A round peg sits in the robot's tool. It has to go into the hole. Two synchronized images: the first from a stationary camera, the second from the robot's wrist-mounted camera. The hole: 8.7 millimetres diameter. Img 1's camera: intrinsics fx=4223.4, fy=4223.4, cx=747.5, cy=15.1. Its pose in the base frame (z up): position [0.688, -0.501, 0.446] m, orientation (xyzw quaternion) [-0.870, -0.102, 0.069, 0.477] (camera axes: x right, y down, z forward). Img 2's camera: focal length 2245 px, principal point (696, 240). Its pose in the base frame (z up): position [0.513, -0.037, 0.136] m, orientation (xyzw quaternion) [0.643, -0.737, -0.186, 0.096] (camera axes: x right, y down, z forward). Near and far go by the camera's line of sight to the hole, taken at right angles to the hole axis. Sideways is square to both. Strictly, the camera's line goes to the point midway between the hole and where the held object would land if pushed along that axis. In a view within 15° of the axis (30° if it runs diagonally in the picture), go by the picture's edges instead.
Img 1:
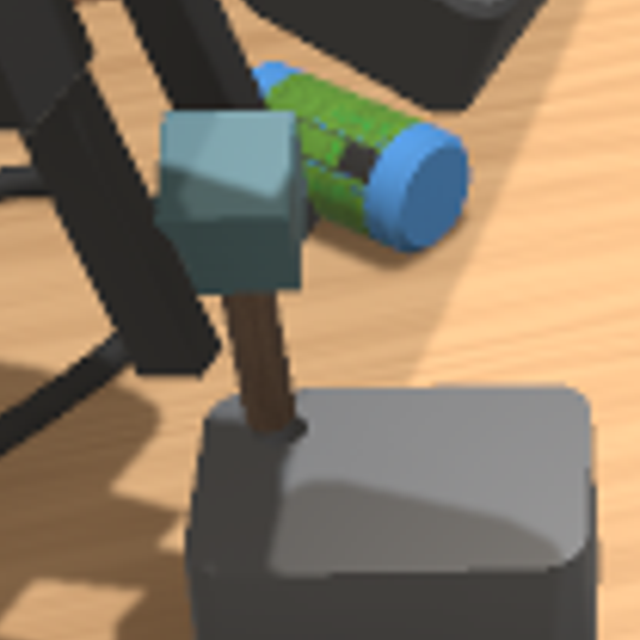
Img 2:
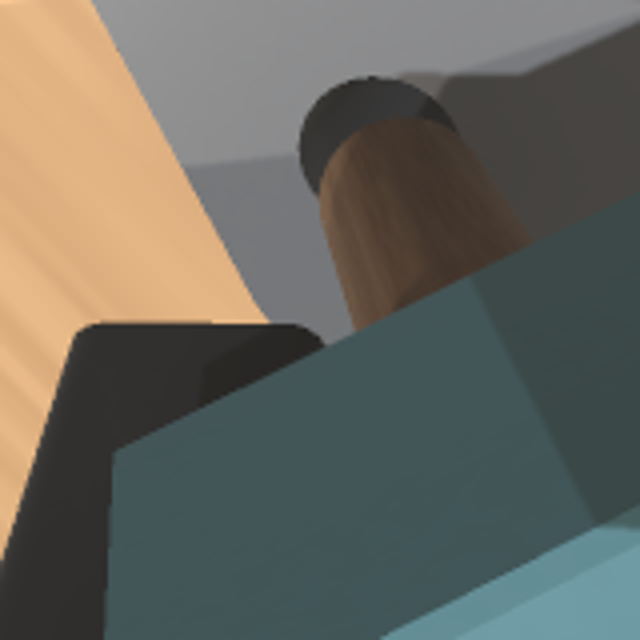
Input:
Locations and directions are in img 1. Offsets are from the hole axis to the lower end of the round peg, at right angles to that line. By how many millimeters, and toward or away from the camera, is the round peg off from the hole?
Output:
2.0 mm toward the camera.
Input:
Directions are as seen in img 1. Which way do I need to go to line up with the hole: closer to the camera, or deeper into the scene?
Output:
Deeper into the scene.
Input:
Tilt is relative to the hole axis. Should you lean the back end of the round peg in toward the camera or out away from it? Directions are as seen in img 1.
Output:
away
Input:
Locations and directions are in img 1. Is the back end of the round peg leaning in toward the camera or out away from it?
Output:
toward
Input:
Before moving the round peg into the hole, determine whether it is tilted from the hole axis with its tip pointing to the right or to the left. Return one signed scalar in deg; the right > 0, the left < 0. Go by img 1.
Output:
2
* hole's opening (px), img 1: (280, 428)
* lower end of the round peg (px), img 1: (269, 410)
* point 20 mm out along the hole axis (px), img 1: (269, 328)
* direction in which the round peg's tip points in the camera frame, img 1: [0.01, 0.60, 0.80]
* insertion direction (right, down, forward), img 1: [0.02, 0.84, 0.54]
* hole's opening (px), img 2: (381, 156)
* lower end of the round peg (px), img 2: (404, 200)
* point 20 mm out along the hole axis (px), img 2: (278, 322)
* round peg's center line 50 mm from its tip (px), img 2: (591, 593)
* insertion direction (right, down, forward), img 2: [0.10, -0.40, 0.91]
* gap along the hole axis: 5.4 mm
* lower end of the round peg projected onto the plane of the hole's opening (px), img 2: (427, 160)
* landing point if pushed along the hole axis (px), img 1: (272, 437)
